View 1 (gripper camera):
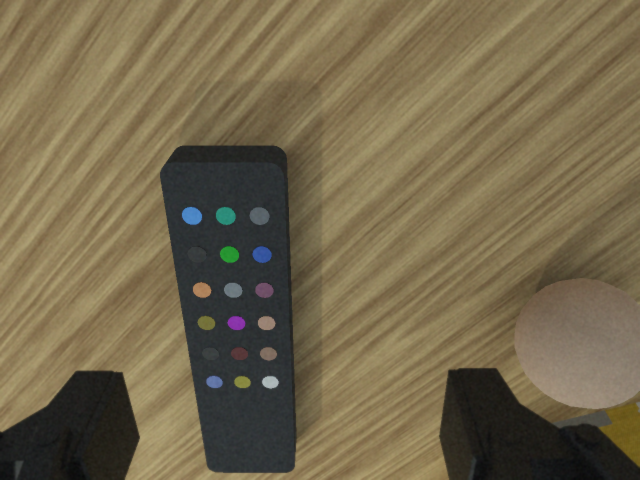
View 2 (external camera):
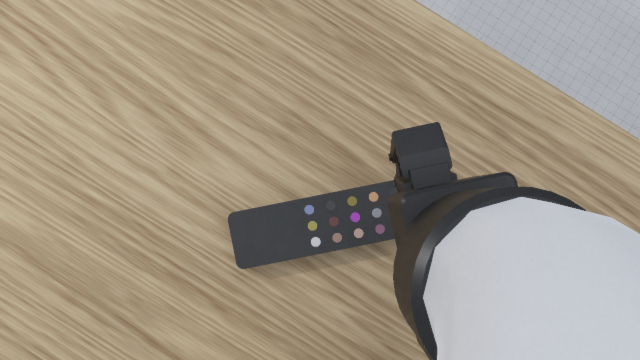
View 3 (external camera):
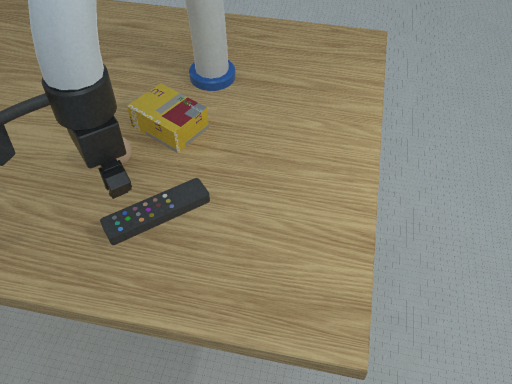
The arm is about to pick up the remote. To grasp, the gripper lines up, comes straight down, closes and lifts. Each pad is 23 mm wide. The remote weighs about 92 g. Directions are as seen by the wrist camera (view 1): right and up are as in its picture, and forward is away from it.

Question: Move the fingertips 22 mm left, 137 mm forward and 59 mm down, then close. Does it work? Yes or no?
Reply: Yes

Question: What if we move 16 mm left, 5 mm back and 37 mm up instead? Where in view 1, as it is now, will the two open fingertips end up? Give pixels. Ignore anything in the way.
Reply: (55, 252) and (377, 249)

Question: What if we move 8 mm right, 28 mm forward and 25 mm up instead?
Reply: (193, 291) and (449, 289)

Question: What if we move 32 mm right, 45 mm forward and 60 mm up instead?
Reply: (280, 178) and (510, 176)

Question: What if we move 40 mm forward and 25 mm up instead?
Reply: (176, 288) and (413, 286)

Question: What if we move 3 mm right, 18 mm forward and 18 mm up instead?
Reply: (167, 321) and (440, 319)

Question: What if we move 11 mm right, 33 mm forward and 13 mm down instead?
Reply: (205, 414) and (453, 412)
